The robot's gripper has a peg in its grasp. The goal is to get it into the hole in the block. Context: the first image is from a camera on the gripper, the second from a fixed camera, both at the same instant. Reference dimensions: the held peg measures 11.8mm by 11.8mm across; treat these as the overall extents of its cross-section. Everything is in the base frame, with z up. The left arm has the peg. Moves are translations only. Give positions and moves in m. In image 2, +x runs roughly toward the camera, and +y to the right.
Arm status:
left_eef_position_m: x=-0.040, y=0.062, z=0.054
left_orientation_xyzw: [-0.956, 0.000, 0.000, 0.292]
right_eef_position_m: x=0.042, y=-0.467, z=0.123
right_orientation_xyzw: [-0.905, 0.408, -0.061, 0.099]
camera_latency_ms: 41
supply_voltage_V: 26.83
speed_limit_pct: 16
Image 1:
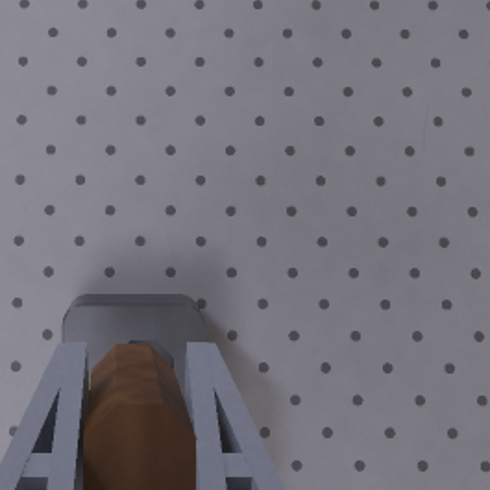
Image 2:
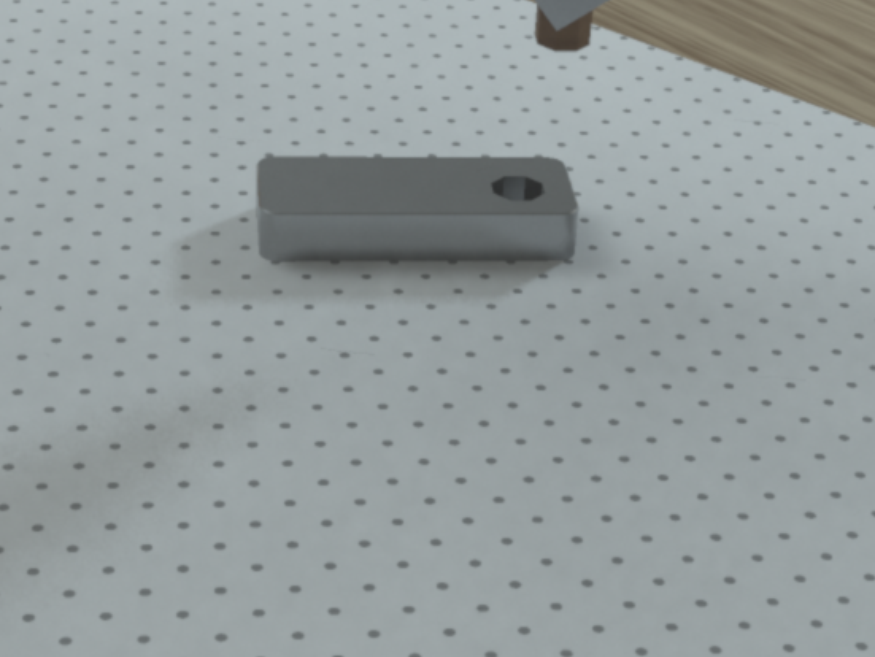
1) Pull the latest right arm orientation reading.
[-0.905, 0.408, -0.061, 0.099]
